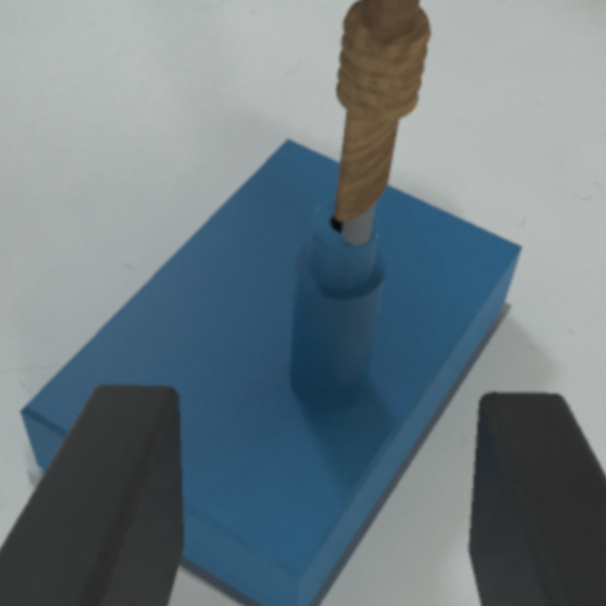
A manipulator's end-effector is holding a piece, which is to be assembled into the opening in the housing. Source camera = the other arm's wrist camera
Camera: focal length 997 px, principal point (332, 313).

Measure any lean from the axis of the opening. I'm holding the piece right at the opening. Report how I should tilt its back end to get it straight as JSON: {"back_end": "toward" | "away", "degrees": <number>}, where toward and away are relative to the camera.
{"back_end": "away", "degrees": 2}
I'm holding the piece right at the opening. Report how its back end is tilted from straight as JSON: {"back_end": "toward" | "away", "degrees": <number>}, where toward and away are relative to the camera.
{"back_end": "toward", "degrees": 2}
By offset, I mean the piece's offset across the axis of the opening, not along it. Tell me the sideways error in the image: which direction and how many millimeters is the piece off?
Right, 1.8 mm
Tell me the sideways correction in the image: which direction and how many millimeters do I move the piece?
Left, 1.8 mm
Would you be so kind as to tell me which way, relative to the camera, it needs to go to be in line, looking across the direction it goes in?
Away from the camera
